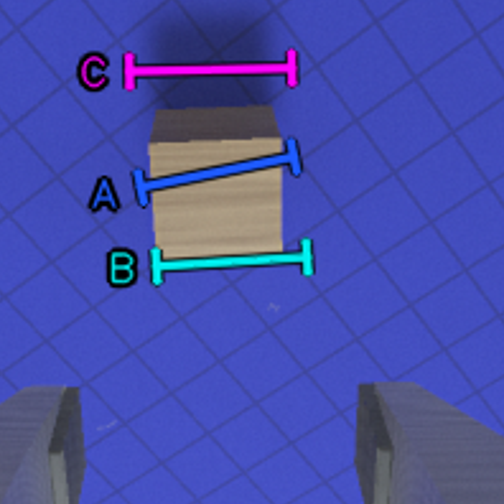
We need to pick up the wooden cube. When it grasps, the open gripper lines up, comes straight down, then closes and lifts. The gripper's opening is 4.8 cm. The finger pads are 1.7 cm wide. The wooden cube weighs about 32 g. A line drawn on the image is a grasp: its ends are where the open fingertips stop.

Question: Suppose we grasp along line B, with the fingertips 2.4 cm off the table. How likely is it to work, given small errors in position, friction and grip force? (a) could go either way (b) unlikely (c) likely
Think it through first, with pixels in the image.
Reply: Open fingertips: (156, 266) and (307, 257)
Way in: clear.
The fingers overlap it by 1.4 cm from their tips.
Width at the pads: 3.7 cm
Once gripped, the pads press on it head-on.
Weight: about 32 g
Center of mass: (216, 181), 1.9 cm horizontally from the middle of where it's gripped
The pads can hold that.
Answer: c
